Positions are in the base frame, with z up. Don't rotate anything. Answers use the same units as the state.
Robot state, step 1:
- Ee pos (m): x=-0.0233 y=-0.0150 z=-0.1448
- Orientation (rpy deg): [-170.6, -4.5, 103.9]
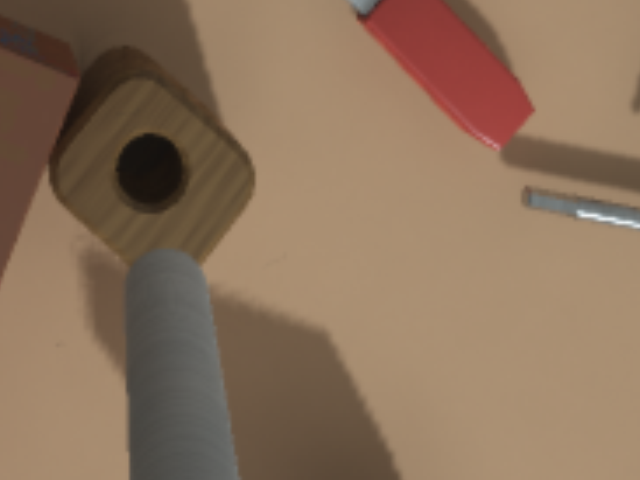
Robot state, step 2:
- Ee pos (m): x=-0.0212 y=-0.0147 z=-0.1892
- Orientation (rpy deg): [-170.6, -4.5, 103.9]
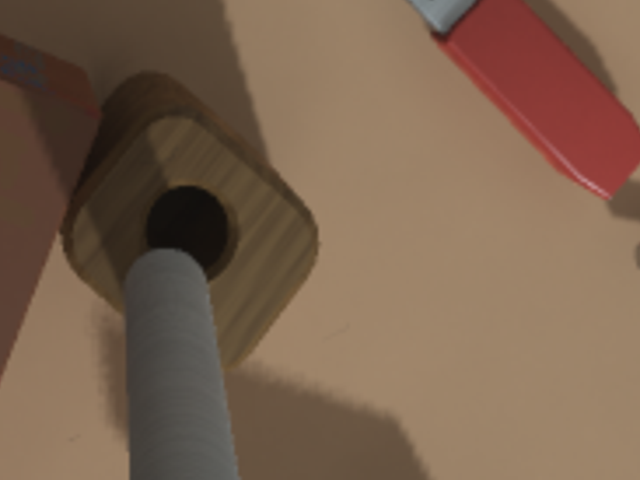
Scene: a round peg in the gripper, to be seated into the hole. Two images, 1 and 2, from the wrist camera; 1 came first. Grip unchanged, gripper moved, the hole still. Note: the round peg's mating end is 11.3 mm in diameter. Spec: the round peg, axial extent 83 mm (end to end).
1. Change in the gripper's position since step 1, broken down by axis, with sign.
x=0.0021 y=0.0003 z=-0.0444
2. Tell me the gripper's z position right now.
-0.1892
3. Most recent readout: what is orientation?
[-170.6, -4.5, 103.9]
